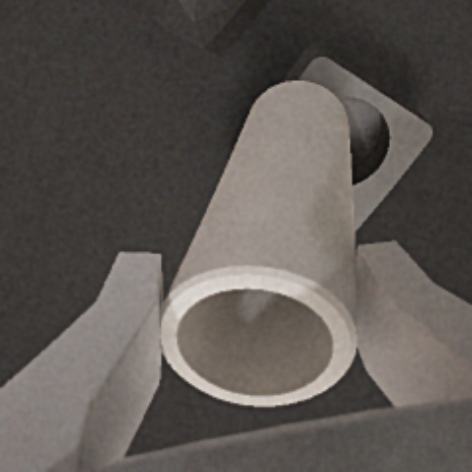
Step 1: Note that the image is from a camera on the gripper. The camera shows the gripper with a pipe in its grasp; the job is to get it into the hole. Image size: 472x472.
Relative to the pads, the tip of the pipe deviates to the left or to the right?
right
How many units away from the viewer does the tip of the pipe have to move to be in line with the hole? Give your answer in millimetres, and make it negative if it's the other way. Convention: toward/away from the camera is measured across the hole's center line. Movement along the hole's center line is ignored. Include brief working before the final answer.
Tip at (297, 128), hole at (341, 143)
Gap along the axis ≈ 3.6 mm
Pushed straight in, it lands at (296, 125)
Its miss has a component of 30.8 px toward the viewer
Scale that way ≈ 2.44 px/mm
Offset = 30.8 / 2.44 = 12.6 mm
Answer: 12.6
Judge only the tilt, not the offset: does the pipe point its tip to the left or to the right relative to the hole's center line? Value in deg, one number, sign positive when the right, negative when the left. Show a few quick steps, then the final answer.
Tip at (297, 128)
50 mm back along its center line: (286, 191)
If it were straight, that would be at (309, 190)
The difference has a component of 22.7 px to the left
At about 3.58 px/mm, that's 22.7 / 3.58 = 6.3 mm
Its rear end leans asin(6.3 / 50) = 7° that way, so its tip points to the right
Answer: 7
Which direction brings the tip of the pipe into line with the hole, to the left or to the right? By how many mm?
right, 13.8 mm
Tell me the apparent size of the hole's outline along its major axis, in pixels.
100 px
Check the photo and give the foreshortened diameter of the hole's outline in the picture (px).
88 px
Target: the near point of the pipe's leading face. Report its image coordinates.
(283, 82)
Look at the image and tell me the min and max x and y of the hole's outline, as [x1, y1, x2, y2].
[291, 97, 389, 187]
